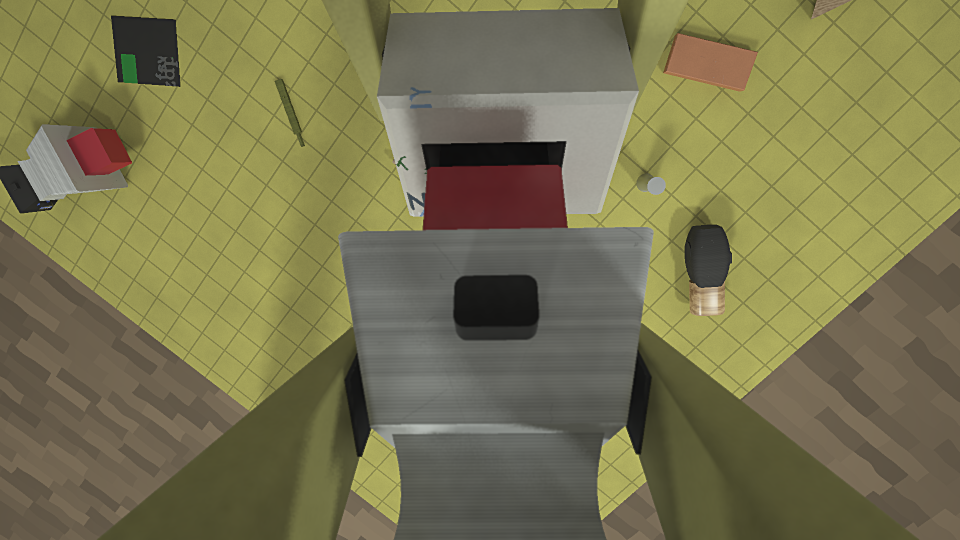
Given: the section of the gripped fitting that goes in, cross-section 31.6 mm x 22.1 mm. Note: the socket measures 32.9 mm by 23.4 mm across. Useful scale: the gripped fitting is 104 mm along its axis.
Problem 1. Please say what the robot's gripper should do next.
It's lined up and straight, so push it straight in.
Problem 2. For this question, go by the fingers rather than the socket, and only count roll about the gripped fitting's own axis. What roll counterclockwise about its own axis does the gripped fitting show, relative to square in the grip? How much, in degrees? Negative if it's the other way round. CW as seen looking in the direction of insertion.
0.0
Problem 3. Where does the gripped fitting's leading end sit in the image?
[494, 193]
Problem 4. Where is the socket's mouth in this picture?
[494, 177]
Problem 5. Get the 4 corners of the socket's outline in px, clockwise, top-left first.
[425, 146], [562, 144], [552, 203], [436, 205]
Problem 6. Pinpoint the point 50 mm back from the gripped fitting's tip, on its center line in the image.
[497, 387]
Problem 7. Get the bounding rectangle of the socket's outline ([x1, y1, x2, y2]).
[425, 144, 562, 205]
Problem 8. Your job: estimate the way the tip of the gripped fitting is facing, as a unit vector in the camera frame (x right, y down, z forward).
[0.00, -0.87, 0.50]
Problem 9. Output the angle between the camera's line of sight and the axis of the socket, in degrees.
49.6°
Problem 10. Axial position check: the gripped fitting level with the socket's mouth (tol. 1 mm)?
no
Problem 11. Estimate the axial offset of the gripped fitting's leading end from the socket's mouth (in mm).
5.4 mm
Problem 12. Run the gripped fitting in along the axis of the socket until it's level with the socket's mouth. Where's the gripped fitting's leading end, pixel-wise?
[494, 177]
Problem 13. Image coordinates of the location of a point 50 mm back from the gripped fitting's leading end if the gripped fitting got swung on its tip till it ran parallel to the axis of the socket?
[497, 387]
